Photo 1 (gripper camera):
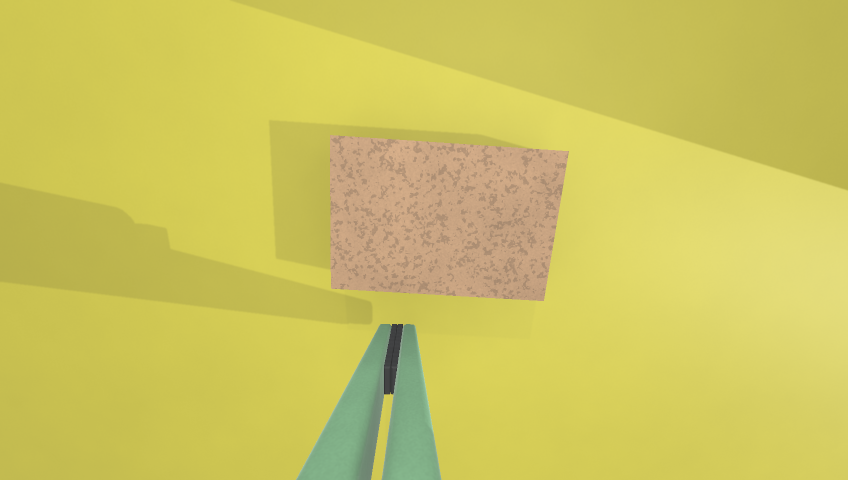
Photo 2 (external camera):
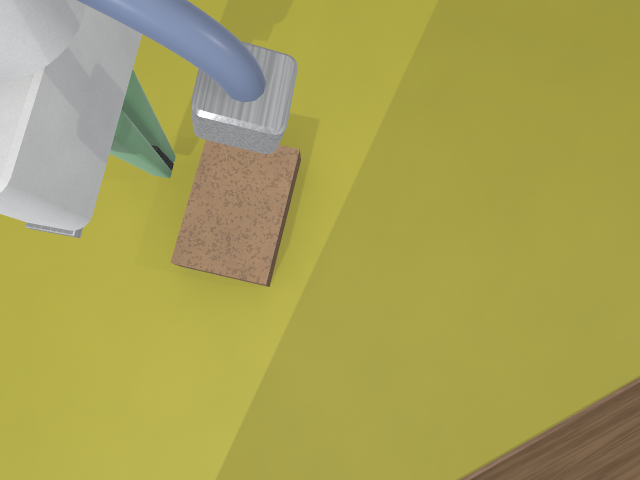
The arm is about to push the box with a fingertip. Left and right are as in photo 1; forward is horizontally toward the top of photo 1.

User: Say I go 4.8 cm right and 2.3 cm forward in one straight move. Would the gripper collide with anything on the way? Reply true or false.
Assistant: true
